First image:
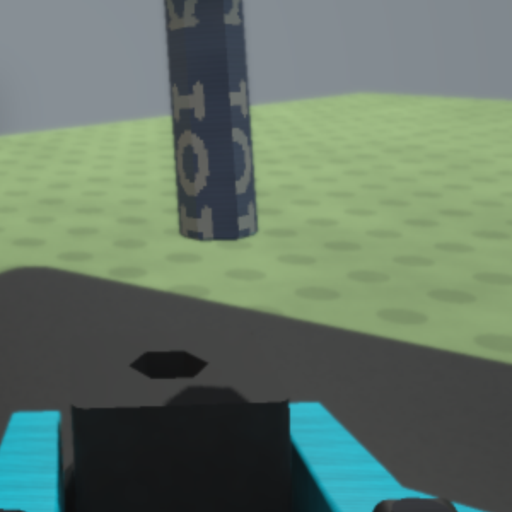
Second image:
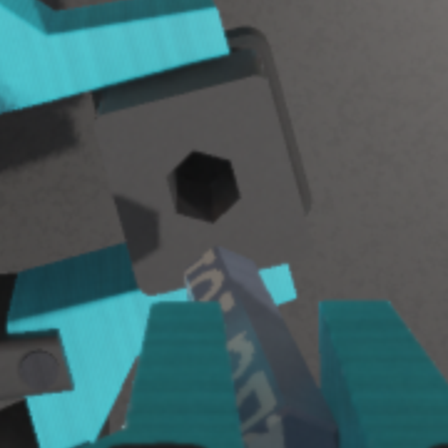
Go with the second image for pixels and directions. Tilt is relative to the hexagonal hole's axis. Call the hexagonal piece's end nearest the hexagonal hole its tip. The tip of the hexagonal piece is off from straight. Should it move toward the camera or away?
toward

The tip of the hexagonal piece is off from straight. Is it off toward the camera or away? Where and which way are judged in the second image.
away

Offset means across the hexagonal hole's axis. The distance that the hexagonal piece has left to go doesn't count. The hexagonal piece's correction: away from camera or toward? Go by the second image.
Toward the camera.

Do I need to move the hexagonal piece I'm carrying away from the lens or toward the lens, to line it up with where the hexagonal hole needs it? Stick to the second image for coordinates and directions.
I need to move it toward the lens.

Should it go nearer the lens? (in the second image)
Yes

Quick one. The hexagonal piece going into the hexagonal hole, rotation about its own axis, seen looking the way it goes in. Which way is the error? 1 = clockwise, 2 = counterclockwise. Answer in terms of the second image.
1

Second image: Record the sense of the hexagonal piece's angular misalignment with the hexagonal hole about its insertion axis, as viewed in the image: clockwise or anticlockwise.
clockwise

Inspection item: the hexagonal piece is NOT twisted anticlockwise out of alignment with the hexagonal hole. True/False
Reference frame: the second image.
True

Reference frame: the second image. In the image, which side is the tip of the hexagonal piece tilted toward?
Left

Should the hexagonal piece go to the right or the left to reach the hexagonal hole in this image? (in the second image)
The left

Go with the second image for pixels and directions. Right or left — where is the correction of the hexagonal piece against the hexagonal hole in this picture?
Left
